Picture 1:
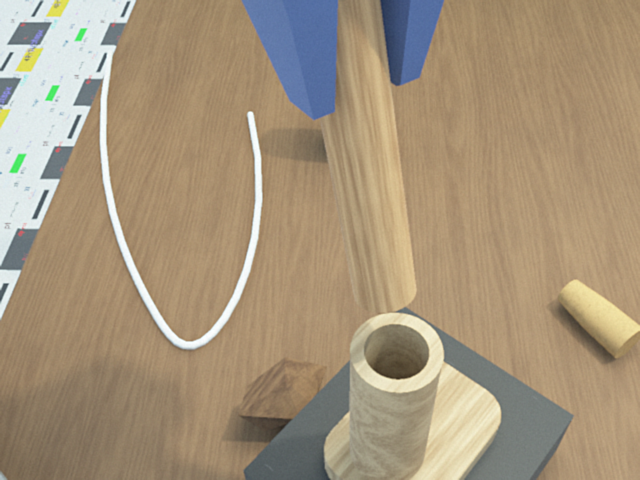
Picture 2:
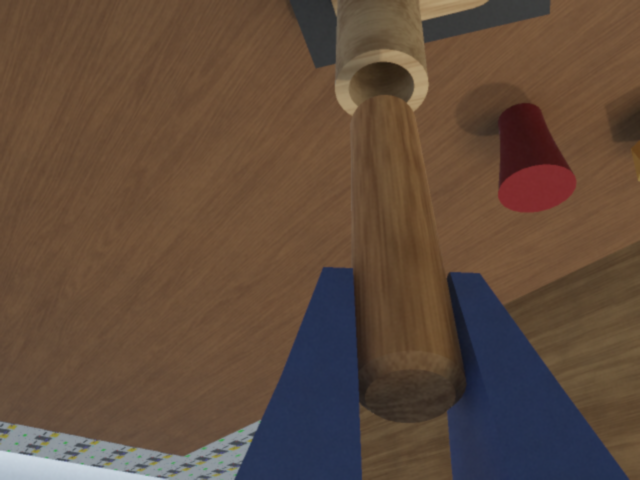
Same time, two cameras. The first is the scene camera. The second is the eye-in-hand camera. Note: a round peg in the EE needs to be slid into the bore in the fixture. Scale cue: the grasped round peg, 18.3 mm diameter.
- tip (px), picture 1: (385, 297)
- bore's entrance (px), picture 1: (396, 351)
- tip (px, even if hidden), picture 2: (382, 122)
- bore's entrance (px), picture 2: (381, 88)
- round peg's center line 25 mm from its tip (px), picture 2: (387, 169)
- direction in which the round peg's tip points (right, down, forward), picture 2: [0.04, -0.63, 0.77]
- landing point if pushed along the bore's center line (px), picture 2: (380, 72)
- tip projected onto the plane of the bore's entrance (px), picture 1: (383, 337)
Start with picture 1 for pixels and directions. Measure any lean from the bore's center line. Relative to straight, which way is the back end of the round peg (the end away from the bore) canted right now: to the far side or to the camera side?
Far side
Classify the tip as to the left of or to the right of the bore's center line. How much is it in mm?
left, 4.6 mm
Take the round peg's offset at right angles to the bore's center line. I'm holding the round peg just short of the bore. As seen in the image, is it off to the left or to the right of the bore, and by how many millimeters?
To the left, 4.6 mm
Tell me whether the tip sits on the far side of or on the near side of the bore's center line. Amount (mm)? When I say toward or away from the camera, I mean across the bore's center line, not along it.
far side, 4.4 mm
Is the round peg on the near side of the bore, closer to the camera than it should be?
No
